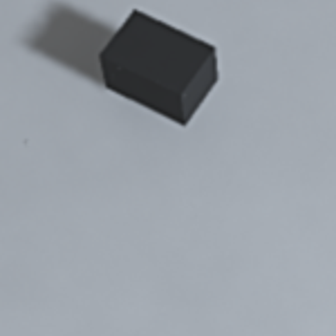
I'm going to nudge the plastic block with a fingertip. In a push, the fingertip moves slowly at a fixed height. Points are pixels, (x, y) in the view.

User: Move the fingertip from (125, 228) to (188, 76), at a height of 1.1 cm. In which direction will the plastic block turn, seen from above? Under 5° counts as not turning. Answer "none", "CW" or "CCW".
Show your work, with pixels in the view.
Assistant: In the view, it goes mostly up.
The center of mass is at (159, 67).
The push's line passes right of the center of mass.
Pushing up, right of the center of mass, turns it counterclockwise.
Answer: CCW
